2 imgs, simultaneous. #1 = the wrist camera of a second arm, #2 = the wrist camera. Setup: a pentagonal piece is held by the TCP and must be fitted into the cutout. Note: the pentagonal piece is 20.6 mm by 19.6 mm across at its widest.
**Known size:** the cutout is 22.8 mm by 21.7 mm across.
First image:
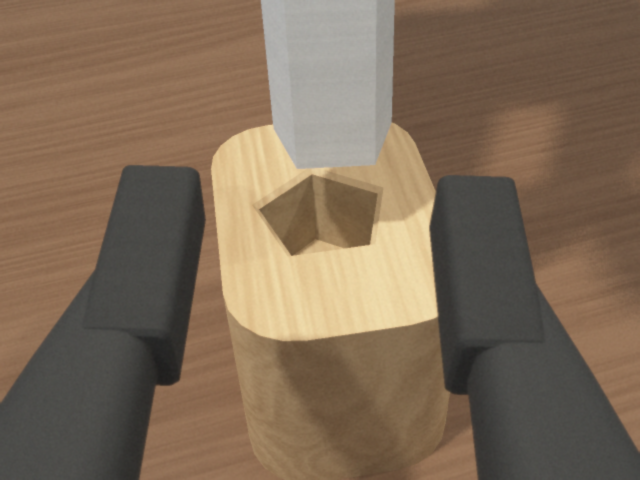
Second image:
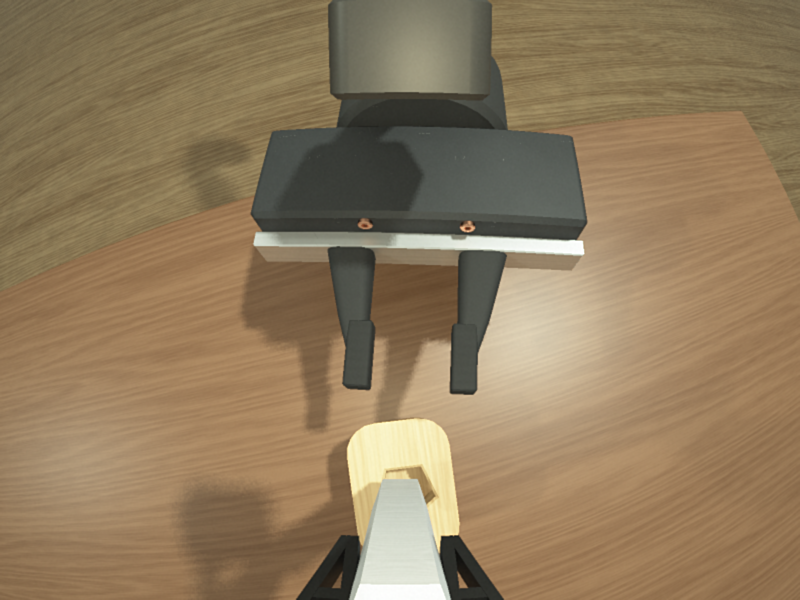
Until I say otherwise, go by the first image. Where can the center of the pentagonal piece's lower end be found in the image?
(333, 136)
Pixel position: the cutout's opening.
(321, 210)
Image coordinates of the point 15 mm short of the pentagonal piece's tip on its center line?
(330, 57)
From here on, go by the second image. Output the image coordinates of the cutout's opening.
(406, 491)
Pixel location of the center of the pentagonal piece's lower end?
(400, 501)
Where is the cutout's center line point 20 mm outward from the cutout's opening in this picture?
(407, 501)
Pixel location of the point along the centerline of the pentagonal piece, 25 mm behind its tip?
(400, 520)
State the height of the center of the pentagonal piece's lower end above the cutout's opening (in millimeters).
16
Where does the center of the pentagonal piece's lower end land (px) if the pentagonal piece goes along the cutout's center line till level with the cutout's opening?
(400, 493)
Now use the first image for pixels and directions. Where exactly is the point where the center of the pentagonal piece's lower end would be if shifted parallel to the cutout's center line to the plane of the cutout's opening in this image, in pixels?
(335, 206)
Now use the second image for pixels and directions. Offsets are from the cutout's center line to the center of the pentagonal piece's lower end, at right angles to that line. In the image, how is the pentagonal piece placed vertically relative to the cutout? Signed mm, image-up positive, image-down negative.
-1 mm
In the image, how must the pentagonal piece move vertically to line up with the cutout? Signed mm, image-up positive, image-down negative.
+1 mm
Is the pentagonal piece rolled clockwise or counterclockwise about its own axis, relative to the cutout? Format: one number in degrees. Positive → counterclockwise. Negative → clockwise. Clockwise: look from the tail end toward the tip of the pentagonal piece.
-7
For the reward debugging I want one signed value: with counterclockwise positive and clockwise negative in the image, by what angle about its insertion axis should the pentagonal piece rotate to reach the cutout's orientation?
7°
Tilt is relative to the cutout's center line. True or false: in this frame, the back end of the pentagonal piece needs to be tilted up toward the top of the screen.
True
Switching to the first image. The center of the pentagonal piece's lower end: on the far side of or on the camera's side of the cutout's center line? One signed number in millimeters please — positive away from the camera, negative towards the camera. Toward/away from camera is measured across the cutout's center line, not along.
+1
